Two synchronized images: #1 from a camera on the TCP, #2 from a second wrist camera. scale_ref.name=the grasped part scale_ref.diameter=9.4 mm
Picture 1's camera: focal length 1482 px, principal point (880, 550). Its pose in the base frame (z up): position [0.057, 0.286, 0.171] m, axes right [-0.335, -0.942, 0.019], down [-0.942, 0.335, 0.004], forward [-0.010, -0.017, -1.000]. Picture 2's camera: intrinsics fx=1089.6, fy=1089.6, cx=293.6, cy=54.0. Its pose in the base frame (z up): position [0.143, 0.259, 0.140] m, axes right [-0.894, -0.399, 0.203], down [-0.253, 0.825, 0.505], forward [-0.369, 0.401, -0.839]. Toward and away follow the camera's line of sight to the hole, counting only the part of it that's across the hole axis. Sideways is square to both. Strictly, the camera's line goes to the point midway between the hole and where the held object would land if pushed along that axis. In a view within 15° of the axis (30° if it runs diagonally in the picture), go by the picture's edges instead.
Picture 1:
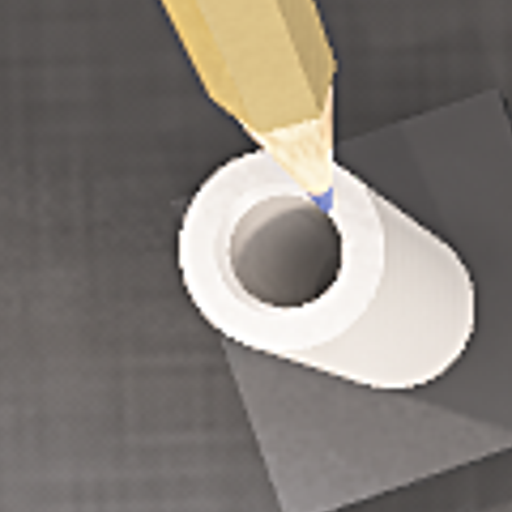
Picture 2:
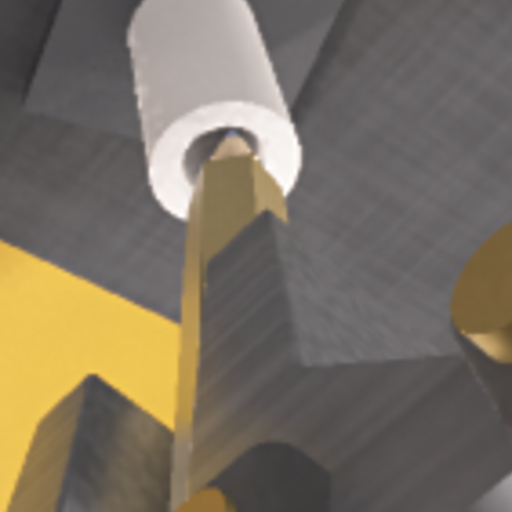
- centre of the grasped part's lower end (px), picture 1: (327, 207)
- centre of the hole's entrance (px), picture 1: (282, 249)
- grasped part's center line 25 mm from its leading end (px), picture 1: (253, 33)
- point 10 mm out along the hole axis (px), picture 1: (236, 225)
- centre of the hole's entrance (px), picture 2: (225, 165)
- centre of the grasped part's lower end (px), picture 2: (232, 134)
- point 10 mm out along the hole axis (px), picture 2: (239, 219)
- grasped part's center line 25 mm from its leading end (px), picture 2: (236, 219)
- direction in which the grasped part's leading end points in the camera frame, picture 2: [-0.07, -0.25, 0.97]
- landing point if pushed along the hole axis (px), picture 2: (230, 126)
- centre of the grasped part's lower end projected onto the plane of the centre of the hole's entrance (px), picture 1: (334, 211)

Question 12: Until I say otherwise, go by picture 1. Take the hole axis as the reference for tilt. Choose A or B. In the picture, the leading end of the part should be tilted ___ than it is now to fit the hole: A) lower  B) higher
B

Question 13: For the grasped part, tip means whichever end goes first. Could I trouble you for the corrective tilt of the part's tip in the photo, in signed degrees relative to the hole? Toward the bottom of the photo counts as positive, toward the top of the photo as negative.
-18°

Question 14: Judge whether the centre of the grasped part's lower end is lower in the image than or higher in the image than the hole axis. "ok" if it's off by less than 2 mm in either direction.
higher

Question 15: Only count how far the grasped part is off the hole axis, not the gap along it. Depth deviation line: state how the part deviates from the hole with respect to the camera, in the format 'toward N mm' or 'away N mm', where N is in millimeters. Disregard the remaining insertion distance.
toward 2.3 mm

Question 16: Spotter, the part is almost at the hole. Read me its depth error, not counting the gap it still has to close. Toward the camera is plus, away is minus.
+2.3 mm

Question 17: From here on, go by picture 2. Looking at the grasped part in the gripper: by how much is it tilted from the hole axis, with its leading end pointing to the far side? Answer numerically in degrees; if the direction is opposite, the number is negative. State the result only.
18

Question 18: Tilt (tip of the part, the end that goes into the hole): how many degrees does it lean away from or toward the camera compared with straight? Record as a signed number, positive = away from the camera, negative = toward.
18°

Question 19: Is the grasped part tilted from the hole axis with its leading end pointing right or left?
right
